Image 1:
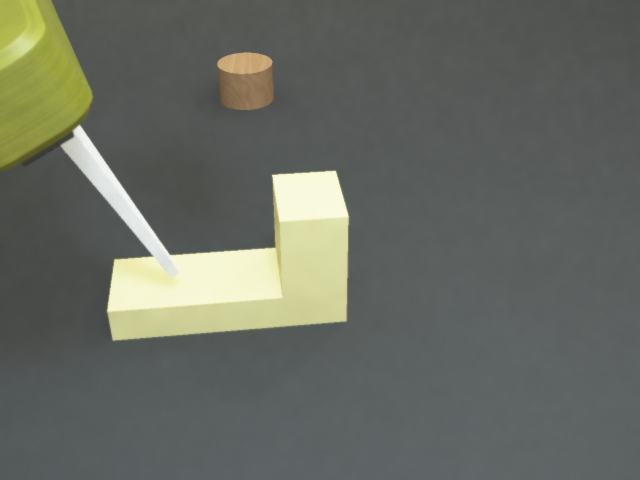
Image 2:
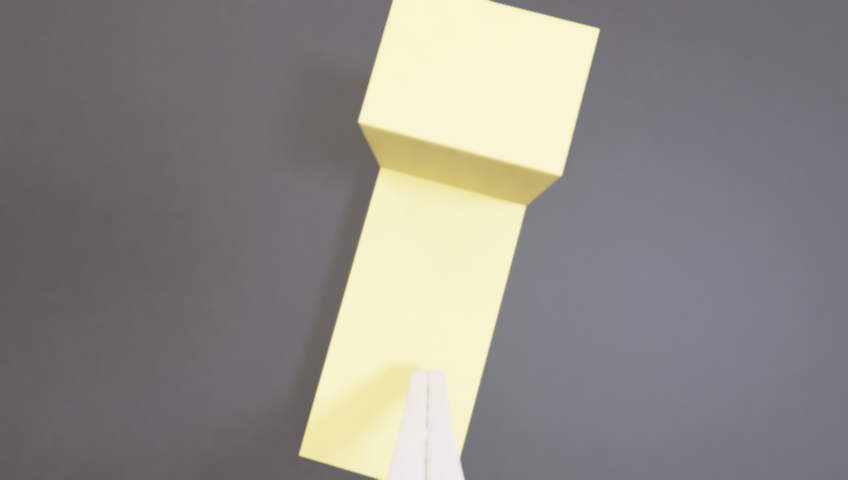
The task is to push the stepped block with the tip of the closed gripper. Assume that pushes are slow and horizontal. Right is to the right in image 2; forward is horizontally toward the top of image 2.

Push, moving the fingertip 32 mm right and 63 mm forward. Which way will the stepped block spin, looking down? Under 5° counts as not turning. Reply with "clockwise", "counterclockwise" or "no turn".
counterclockwise
